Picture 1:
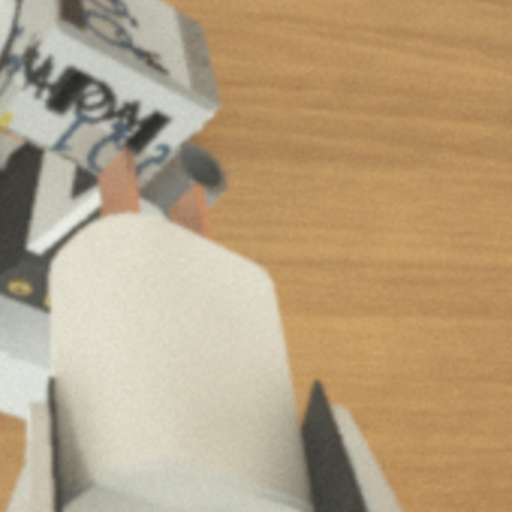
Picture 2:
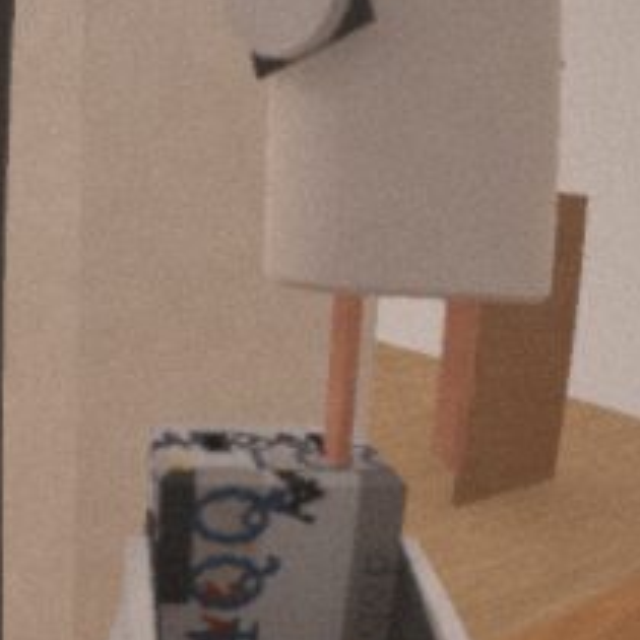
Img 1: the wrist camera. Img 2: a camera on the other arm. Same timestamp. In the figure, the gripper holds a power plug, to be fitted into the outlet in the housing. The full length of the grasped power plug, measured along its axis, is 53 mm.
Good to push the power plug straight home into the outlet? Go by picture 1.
Not yet. Move the power plug 4.7 mm left and 13.1 mm toward the camera. Then slide it straight in.

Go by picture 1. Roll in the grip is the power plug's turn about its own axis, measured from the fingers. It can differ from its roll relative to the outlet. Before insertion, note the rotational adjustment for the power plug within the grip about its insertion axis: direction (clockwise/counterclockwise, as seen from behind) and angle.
Counterclockwise, 31°

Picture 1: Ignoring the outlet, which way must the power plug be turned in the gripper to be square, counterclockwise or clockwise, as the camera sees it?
It must be turned counterclockwise in the gripper.
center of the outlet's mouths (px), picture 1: (109, 113)
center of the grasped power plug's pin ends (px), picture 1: (151, 179)
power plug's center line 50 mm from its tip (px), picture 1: (186, 497)
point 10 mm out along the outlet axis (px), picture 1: (114, 163)
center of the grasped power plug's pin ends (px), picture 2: (391, 460)
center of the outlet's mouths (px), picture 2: (271, 442)
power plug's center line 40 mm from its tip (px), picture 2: (415, 79)
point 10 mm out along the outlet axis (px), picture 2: (277, 354)
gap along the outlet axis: 0.2 mm
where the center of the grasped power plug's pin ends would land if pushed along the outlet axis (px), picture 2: (391, 462)
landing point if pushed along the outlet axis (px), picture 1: (151, 178)
